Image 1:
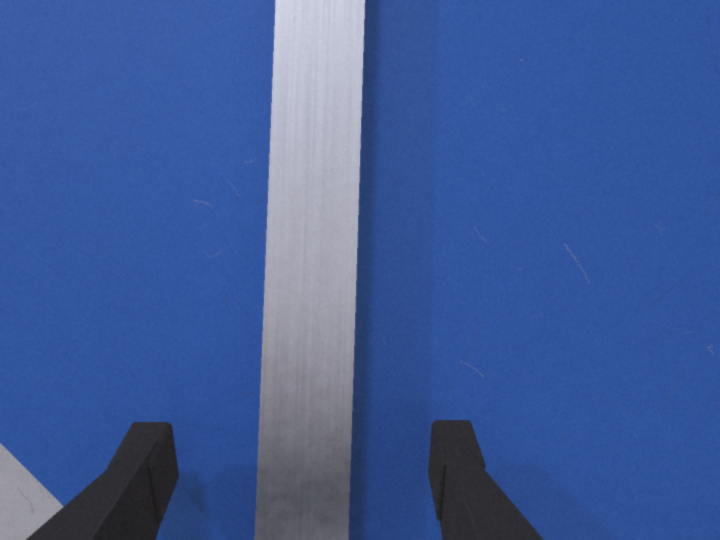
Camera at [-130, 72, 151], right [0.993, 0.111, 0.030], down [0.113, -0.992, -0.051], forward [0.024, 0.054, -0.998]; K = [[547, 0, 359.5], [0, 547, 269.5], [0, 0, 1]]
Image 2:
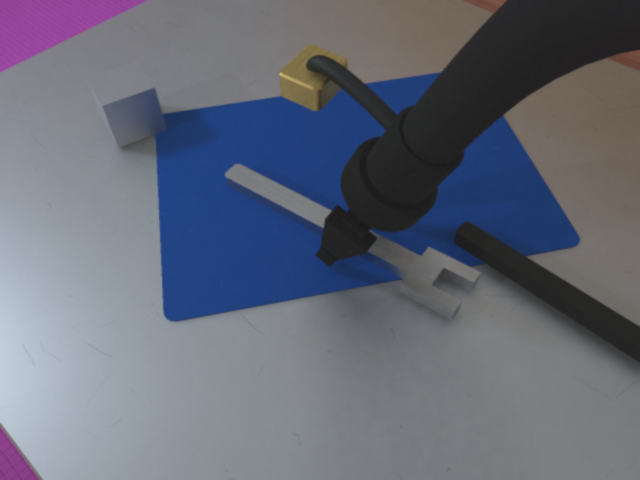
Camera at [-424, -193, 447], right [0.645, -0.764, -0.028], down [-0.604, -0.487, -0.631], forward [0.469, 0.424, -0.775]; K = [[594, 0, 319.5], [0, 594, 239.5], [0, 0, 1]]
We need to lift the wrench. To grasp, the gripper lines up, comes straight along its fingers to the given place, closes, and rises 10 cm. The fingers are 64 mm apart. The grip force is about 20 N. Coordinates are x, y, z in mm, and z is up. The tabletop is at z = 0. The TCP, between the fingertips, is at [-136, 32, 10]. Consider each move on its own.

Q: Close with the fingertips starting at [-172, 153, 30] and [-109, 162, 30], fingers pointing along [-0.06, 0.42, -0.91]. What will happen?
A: The fingers miss it, and close on air.

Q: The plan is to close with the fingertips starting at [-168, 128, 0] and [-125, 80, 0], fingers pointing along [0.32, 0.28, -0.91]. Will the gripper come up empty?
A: Yes.

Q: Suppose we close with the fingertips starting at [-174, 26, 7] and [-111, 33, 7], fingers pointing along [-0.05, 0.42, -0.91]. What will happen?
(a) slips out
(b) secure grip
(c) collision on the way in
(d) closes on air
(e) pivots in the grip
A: b
